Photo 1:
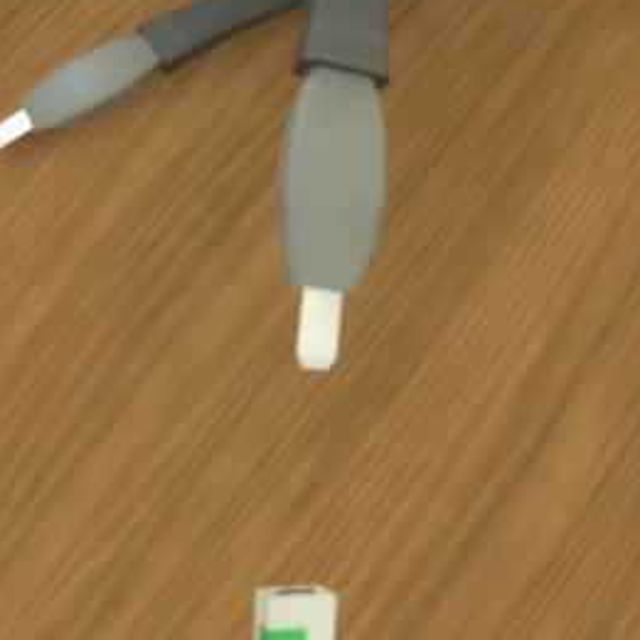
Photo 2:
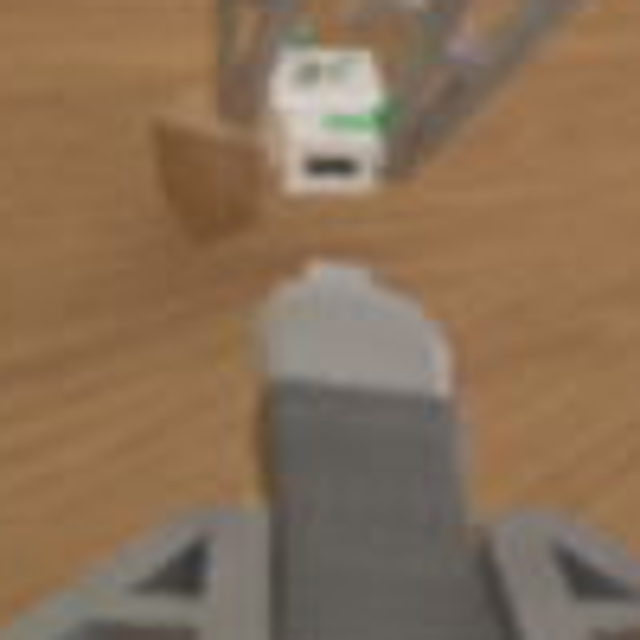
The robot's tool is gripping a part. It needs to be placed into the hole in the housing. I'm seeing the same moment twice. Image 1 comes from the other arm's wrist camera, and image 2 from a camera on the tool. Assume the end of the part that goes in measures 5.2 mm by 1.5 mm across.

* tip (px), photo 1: [313, 368]
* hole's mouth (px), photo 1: [295, 591]
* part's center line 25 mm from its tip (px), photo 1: [331, 181]
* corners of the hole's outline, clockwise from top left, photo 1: [273, 590], [312, 589], [317, 592], [278, 594]
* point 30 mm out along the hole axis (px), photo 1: [306, 360]
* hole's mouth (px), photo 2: [331, 167]
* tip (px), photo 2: [336, 269]
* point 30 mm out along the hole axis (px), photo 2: [349, 272]
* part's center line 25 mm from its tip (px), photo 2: [346, 359]
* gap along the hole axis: 29.0 mm
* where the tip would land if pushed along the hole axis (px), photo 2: [320, 168]
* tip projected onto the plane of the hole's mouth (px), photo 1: [303, 590]

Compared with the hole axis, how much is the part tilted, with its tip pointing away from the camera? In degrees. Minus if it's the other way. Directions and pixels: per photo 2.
+6

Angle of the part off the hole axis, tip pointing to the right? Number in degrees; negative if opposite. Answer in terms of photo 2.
0

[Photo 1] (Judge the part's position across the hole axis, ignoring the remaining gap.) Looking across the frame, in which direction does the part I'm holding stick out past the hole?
To the right.

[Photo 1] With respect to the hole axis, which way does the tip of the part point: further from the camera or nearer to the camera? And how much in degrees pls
4 degrees further

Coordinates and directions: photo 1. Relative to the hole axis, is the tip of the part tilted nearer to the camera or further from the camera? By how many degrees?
4 degrees further
